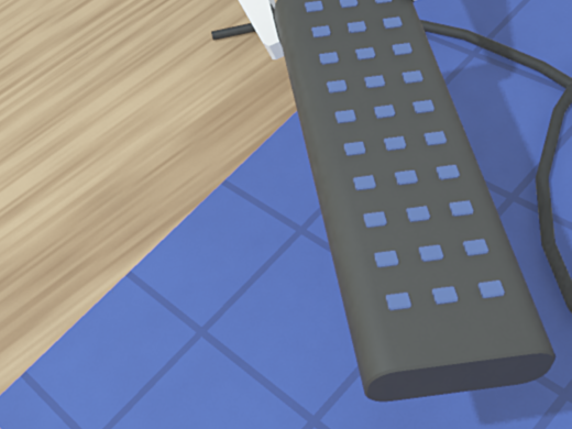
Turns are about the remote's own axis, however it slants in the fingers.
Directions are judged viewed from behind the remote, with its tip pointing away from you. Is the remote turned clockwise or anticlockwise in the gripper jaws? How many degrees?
21° anticlockwise

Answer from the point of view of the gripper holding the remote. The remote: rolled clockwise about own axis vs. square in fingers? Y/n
no

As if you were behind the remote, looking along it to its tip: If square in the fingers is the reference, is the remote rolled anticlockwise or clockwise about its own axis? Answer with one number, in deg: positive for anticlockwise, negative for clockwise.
21
